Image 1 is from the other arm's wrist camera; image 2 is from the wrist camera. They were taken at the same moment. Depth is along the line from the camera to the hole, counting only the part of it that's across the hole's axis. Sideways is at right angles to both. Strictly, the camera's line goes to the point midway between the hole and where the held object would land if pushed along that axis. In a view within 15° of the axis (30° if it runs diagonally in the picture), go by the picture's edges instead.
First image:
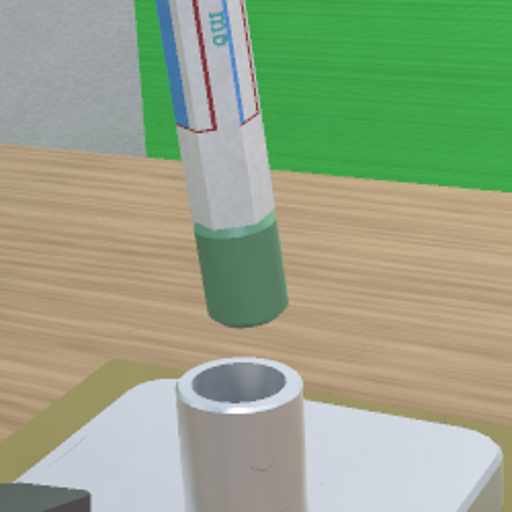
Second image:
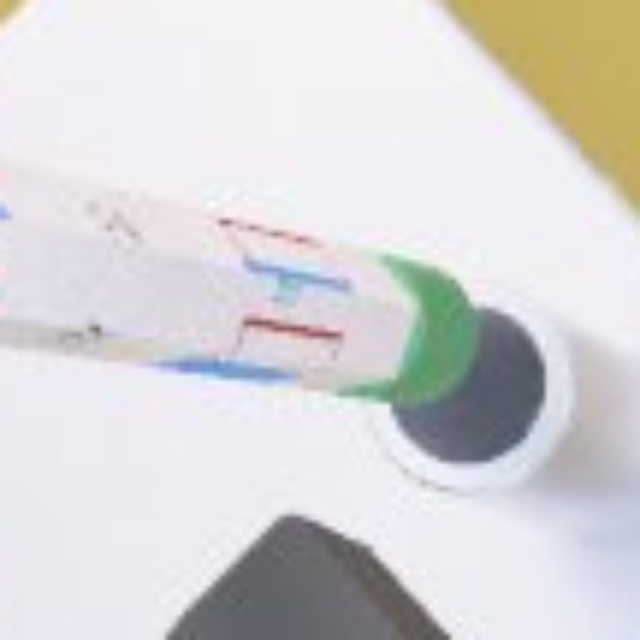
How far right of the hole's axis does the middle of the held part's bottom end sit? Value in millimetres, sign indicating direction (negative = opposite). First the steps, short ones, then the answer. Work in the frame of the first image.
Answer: Leading end at [249, 313], hole at [238, 382]
Gap along the axis ≈ 8.1 mm
Pushed straight in, it lands at [252, 375]
Its miss has a component of 14.5 px right
Scale that way ≈ 8.22 px/mm
Offset = 14.5 / 8.22 = 1.8 mm
Answer: 1.8

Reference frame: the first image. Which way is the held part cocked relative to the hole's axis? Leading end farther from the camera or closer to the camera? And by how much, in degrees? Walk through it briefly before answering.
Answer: Leading end at [249, 313]
30 mm back along its center line: [212, 77]
If it were straight, that would be at [235, 72]
The difference has a component of 2.3 px closer to the camera
At about 2.04 px/mm, that's 2.3 / 2.04 = 1.1 mm
Its back end leans asin(1.1 / 30) = 2° that way, so its leading end points farther from the camera
Answer: Farther, 2°

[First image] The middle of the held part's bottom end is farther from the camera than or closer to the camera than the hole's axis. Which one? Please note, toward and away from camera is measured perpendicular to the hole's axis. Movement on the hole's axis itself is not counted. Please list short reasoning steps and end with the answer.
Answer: The first image: leading end at [249, 313], hole at [238, 382]
The second image: leading end at [413, 334], hole at [466, 384]
Let g be the gap along the axis, d the offset away from the first image's camera, and s the offset to the right in the first image
s ≈ 1.8 mm
In the first image it looks 8.2 mm out along the axis: 0.91 g + 0.42 d = 8.2
In the second image it looks 4.7 mm out along the axis: 0.34 g + 0.94 d + 0.07 s = 4.7
Solving: g = 8.1 mm, d = 1.9 mm
Answer: Farther
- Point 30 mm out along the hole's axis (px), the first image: [224, 146]
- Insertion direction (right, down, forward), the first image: [0.09, 0.95, 0.31]
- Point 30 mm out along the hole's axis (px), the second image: [315, 315]
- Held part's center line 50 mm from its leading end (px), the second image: [126, 278]
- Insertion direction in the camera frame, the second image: [0.50, 0.21, 0.84]
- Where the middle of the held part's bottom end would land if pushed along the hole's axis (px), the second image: [451, 352]

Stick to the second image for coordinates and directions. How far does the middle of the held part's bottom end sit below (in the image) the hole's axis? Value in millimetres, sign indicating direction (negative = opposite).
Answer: -1.6
